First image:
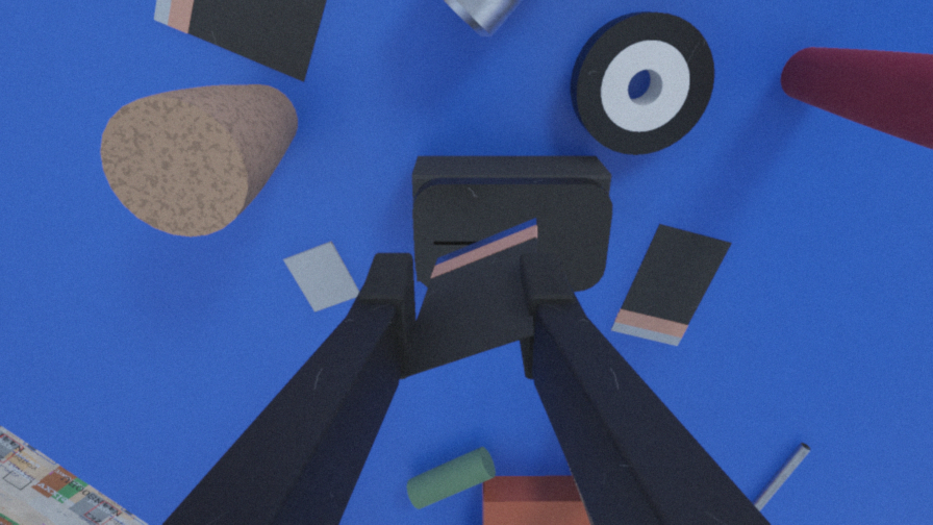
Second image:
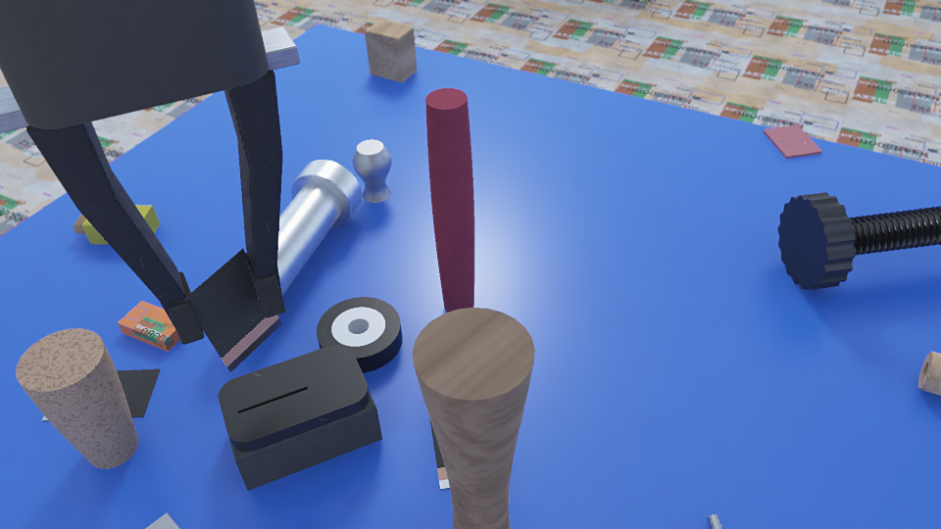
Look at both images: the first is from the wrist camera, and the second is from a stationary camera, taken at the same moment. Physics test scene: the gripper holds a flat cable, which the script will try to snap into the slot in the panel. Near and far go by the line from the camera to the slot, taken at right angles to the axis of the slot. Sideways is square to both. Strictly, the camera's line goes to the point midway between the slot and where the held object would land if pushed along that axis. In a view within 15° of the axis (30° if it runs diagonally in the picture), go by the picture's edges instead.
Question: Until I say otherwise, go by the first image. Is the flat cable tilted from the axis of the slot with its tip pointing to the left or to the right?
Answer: Right

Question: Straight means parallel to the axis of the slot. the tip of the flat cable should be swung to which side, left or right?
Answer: left

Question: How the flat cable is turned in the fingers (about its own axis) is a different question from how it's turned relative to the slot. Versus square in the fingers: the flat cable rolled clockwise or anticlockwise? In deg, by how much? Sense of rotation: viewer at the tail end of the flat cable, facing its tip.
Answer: Anticlockwise, 28°

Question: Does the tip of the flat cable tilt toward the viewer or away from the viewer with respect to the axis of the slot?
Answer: Toward

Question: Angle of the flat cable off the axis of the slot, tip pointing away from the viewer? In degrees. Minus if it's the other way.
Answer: -4

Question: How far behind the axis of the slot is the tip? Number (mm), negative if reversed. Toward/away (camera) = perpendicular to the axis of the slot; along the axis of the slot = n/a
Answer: -10.6

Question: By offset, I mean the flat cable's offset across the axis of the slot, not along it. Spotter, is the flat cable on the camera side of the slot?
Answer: Yes

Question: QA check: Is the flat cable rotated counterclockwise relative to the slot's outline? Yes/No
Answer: Yes

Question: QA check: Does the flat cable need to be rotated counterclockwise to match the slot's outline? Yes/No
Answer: No
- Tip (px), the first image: (485, 239)
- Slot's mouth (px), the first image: (482, 243)
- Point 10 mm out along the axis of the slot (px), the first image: (483, 258)
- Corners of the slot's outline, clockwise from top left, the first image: (434, 241), (530, 241), (530, 245), (434, 245)
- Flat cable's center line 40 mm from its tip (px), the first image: (465, 336)
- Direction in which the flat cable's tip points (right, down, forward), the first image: [0.13, -0.50, 0.86]
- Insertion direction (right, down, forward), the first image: [0.00, -0.44, 0.90]
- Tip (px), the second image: (256, 347)
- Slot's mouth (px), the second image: (273, 399)
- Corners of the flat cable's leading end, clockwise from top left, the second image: (230, 370), (280, 323), (281, 324), (231, 371)
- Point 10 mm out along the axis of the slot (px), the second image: (267, 384)
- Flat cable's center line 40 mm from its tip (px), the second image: (220, 284)
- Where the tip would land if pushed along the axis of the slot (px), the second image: (267, 381)
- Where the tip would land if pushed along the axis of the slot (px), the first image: (483, 210)

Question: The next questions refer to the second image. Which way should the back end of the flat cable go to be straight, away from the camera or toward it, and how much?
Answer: Away from the camera, 4 degrees.

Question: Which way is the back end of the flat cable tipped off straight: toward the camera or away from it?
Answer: The back end is tipped toward the camera.
